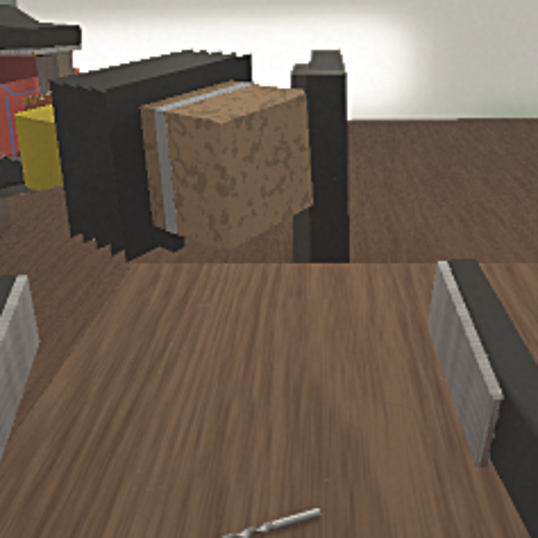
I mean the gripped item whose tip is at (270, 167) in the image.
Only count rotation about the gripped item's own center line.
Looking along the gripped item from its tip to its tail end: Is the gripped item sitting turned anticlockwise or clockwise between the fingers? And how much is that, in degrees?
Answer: 5° anticlockwise
